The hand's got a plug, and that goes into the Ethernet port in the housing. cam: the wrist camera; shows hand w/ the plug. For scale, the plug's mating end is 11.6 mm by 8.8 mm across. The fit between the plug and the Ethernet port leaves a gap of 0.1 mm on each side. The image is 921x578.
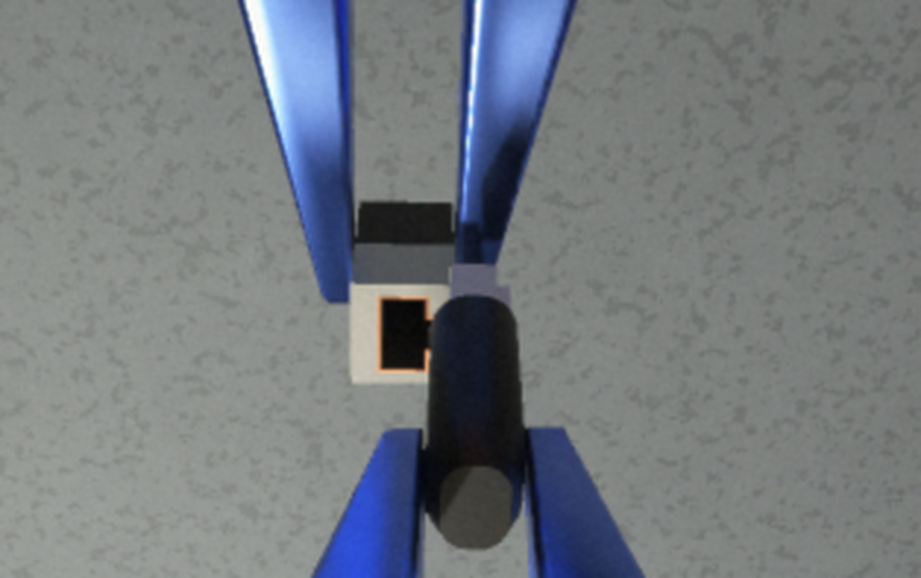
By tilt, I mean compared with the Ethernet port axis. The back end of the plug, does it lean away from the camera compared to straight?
Yes

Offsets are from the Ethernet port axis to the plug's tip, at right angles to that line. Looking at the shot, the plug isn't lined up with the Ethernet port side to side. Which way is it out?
Right

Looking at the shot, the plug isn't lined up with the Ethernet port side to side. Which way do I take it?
Left

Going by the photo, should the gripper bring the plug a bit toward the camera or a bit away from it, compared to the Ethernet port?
A bit away from the camera, 6.6 mm.
